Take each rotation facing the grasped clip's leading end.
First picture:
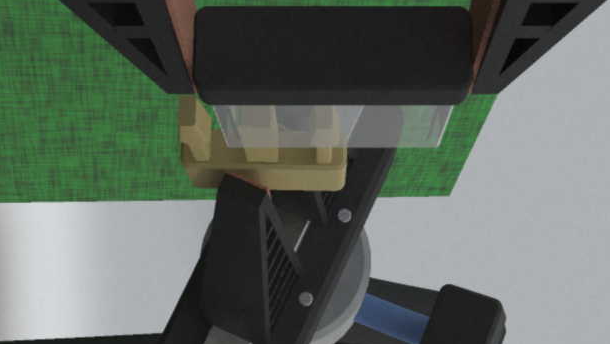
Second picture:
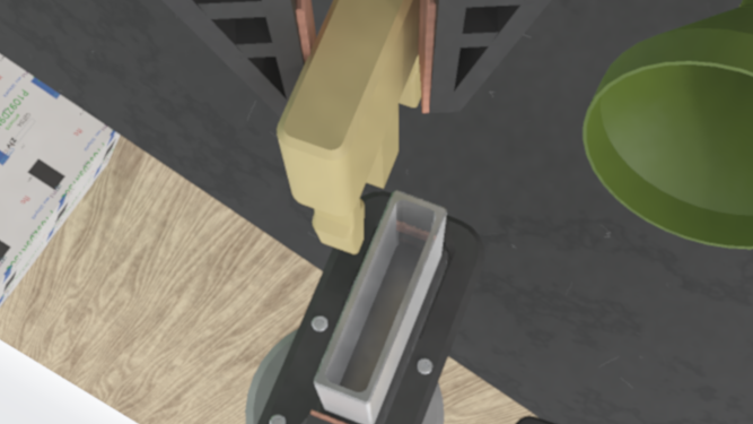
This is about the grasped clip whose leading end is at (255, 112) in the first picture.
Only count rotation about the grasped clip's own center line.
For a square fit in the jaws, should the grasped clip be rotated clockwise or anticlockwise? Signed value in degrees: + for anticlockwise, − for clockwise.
-24
